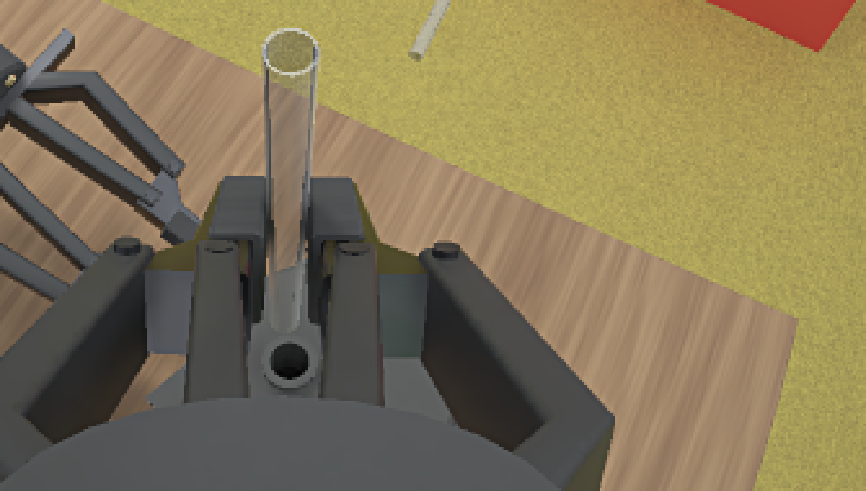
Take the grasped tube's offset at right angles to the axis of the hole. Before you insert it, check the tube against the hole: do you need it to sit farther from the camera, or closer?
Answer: Closer

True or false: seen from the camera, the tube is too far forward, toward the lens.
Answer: False

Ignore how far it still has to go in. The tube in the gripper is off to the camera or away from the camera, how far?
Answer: Away from the camera, 4.1 mm.

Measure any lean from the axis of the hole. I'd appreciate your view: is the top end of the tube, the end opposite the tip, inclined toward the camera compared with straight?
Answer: Yes

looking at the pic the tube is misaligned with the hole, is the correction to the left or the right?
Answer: to the right

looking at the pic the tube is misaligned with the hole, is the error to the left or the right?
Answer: to the left

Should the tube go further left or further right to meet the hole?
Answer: right
